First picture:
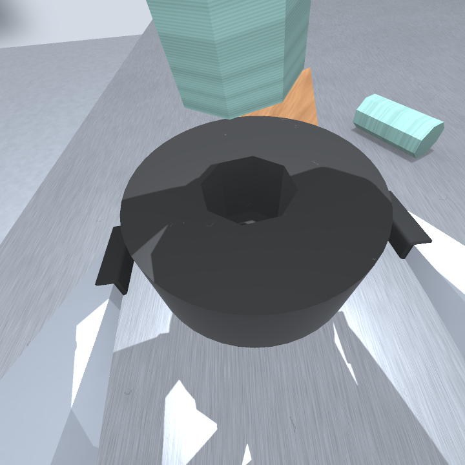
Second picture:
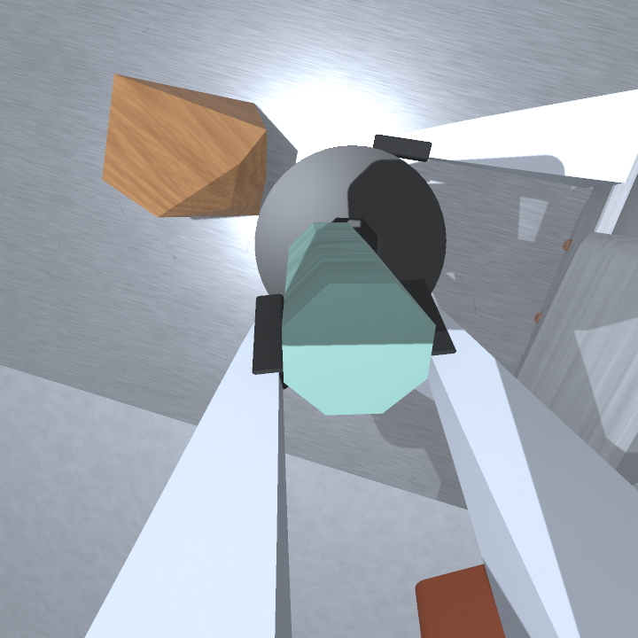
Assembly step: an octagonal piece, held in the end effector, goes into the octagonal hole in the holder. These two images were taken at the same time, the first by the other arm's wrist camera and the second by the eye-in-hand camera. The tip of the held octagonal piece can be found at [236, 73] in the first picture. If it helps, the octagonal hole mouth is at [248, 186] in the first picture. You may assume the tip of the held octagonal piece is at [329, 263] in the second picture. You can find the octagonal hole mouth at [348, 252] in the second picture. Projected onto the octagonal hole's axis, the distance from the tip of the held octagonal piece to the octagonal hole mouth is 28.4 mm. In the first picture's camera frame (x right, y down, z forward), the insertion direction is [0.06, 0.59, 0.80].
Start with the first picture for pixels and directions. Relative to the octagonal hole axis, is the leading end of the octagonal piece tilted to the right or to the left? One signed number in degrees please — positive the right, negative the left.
5
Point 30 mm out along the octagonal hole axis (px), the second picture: [347, 263]
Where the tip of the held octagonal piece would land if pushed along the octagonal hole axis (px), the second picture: [334, 253]
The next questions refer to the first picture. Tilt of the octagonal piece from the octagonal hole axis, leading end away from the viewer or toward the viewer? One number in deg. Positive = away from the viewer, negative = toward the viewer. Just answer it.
10
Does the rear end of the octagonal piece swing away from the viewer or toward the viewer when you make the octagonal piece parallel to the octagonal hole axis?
Away
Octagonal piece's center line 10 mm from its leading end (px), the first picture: [229, 18]
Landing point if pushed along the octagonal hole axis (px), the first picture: [241, 174]
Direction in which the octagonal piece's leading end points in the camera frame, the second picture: [-0.06, -0.42, 0.91]
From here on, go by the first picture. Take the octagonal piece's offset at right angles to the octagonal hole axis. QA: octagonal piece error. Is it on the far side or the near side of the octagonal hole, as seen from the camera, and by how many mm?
Far side, 5.4 mm
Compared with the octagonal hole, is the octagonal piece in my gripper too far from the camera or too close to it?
It's too far from the camera.
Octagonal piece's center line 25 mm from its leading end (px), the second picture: [337, 289]
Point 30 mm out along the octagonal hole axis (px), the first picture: [246, 75]
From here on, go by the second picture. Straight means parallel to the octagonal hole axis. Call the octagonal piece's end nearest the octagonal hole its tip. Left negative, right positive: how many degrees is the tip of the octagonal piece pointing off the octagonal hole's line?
-8°
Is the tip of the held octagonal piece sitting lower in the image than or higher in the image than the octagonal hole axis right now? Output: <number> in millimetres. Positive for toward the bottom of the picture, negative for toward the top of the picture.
0.3
